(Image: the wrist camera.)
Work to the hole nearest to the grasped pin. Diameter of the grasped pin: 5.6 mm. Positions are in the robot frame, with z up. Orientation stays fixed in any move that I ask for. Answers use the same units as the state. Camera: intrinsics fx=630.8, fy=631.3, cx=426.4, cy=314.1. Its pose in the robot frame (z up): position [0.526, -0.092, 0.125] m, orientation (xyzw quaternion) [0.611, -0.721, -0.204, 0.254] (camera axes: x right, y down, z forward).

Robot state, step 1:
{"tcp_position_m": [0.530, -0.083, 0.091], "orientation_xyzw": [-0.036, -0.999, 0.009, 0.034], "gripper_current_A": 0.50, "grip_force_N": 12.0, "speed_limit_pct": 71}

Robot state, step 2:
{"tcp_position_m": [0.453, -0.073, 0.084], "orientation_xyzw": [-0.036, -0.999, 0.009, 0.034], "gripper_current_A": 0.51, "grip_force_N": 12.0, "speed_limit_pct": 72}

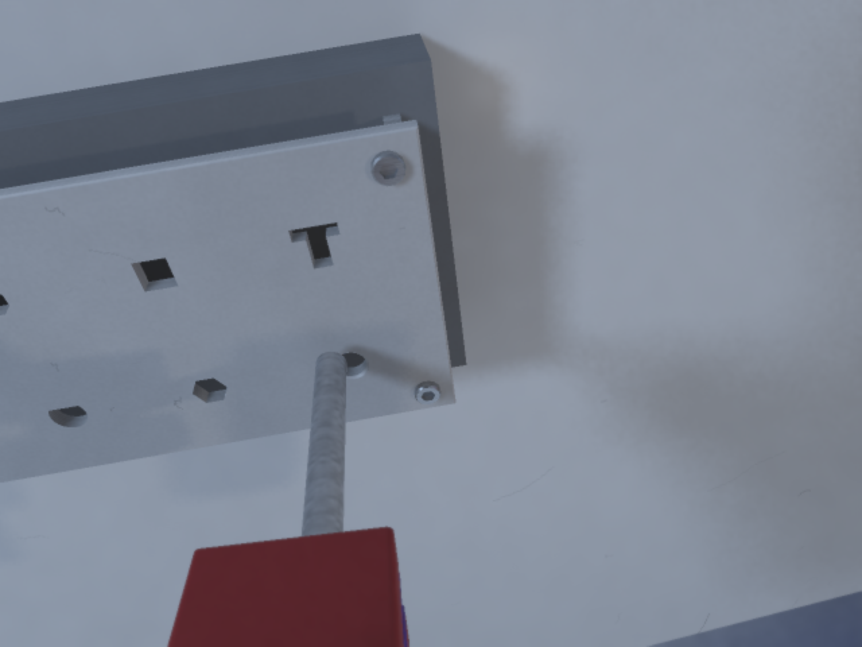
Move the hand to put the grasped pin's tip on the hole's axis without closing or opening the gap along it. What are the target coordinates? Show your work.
Now at [0.453, -0.073, 0.084]
Move by [-0.005, -0.003, 0.000]
x: 0.453 - 0.005 = 0.448
y: -0.073 - 0.003 = -0.076
z: 0.084 + 0.000 = 0.084
=> [0.448, -0.076, 0.084]

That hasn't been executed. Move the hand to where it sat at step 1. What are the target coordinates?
[0.530, -0.083, 0.091]

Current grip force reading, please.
12.0 N
